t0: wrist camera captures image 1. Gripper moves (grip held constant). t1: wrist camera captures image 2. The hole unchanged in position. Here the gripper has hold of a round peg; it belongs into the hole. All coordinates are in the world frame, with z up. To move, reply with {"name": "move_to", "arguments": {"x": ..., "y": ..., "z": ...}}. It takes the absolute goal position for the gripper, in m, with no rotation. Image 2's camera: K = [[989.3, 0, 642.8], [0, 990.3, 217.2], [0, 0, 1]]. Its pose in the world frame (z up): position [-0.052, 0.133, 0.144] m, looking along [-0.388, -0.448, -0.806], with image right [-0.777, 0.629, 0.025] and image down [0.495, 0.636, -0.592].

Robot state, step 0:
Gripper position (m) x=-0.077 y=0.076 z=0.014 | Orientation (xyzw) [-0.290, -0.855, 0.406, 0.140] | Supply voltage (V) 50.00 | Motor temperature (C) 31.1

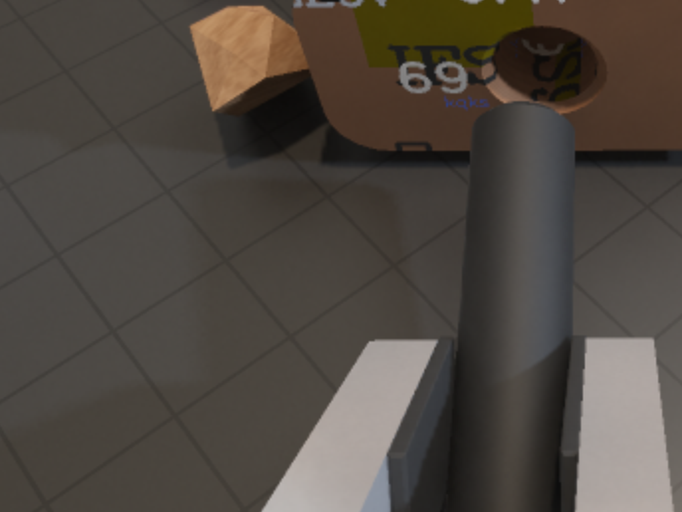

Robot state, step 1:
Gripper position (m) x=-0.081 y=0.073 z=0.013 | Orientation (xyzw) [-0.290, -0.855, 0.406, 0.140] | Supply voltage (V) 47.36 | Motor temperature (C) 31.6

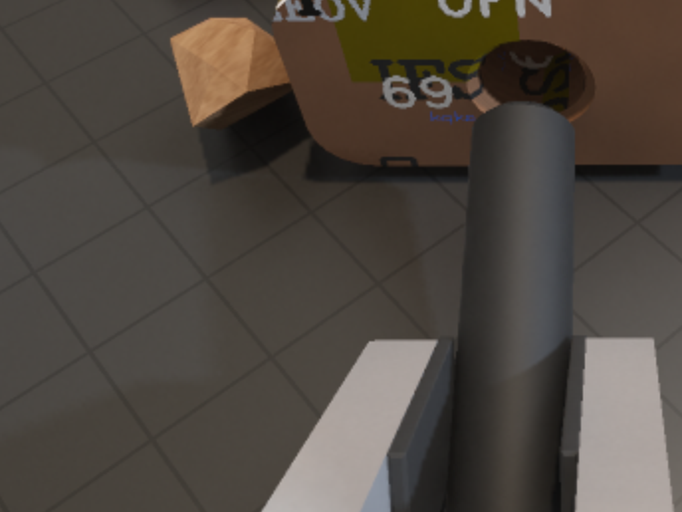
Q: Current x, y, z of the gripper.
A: x=-0.081 y=0.073 z=0.013
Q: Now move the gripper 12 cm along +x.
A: {"name": "move_to", "arguments": {"x": 0.039, "y": 0.073, "z": 0.013}}
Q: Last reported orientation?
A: [-0.290, -0.855, 0.406, 0.140]
